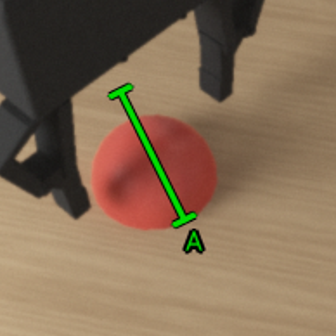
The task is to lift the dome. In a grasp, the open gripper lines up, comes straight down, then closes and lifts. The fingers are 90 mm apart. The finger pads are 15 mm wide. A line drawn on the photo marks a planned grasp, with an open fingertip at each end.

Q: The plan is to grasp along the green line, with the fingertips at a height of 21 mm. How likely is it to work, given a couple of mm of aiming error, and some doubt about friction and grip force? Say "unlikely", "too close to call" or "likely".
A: unlikely
